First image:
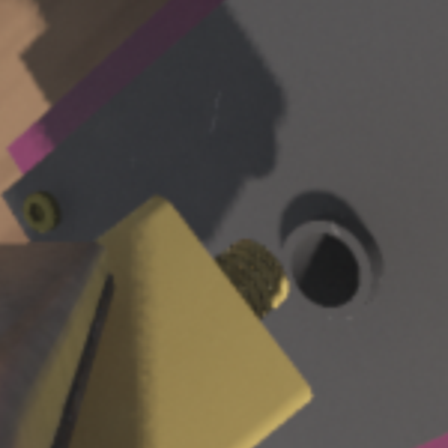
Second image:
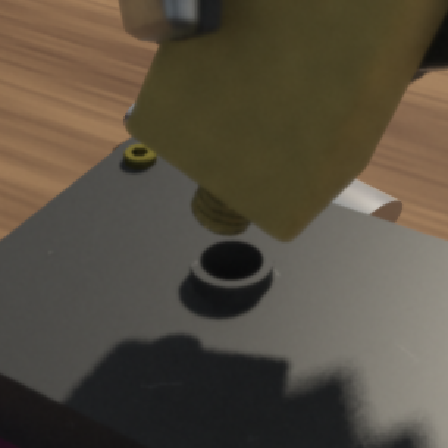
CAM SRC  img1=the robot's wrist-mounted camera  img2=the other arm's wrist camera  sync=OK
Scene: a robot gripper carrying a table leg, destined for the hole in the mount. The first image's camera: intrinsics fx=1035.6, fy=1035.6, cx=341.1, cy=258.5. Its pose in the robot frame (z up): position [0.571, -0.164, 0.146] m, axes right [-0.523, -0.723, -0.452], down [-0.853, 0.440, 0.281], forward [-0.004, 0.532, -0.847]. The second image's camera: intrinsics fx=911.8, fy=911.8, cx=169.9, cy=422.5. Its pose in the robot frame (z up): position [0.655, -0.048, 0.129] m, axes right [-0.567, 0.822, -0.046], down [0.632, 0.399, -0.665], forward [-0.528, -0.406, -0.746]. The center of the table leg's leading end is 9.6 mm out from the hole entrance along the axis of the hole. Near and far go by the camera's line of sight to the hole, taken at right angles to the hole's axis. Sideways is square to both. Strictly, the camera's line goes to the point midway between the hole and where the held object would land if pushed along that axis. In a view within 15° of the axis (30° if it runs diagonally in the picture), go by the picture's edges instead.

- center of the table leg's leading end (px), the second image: [219, 215]
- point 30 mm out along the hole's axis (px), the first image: [162, 372]
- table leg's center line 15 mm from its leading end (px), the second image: [265, 118]
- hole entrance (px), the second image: [231, 260]
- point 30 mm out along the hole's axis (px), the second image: [232, 45]

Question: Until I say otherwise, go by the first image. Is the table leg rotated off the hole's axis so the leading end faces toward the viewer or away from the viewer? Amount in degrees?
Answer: 20° toward

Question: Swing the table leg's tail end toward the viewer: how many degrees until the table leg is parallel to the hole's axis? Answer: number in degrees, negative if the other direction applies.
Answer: 20
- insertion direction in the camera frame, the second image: [0.05, 0.66, 0.75]

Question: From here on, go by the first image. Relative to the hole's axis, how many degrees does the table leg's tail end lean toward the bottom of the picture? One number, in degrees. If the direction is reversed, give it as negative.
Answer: 7

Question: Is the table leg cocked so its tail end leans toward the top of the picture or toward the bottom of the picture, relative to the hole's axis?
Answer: down
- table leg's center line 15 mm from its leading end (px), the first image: [156, 352]
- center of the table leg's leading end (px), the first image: [260, 270]
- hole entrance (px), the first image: [325, 270]
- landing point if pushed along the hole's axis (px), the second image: [220, 275]
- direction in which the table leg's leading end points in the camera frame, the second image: [-0.30, 0.56, 0.77]

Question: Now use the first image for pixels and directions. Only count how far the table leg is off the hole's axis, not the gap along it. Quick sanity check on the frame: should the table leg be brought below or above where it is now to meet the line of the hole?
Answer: Below

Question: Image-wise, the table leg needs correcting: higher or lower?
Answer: Lower
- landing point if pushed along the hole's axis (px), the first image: [305, 244]
